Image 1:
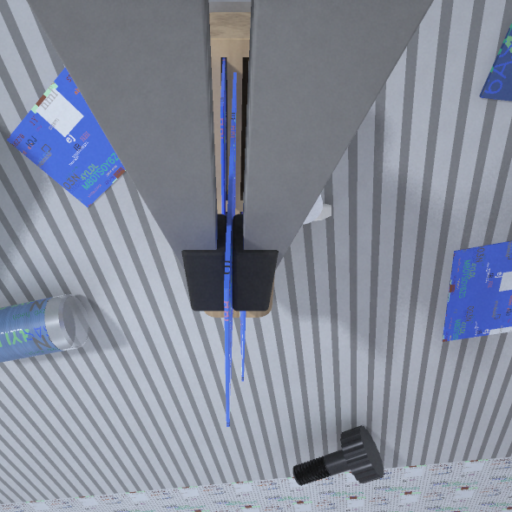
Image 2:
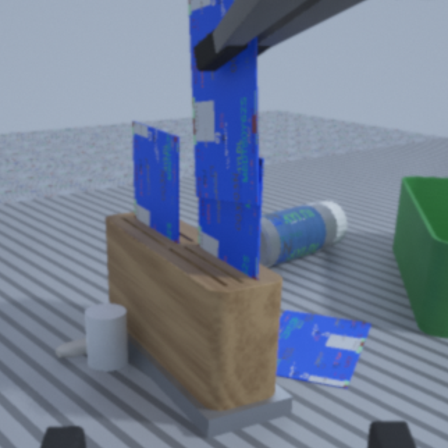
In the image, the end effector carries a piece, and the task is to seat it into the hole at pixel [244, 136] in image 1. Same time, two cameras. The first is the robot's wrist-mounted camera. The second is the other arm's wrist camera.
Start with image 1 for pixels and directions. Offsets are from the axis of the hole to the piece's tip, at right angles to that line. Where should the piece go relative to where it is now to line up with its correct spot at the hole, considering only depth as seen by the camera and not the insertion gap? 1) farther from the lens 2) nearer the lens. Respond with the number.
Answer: 1

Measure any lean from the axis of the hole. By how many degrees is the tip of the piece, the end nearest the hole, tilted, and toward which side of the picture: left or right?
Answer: 2° to the right

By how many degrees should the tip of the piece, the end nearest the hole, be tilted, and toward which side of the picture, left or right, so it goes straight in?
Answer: 2° to the left

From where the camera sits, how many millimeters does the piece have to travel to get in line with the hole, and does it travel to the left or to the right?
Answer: 3.8 mm, to the right

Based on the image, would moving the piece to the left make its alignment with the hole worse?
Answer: Yes

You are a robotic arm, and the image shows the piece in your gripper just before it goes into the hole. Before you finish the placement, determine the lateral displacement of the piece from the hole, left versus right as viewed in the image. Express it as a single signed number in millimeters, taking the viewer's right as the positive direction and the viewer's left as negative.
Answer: -3.8 mm

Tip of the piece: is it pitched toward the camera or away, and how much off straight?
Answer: Toward, 9°
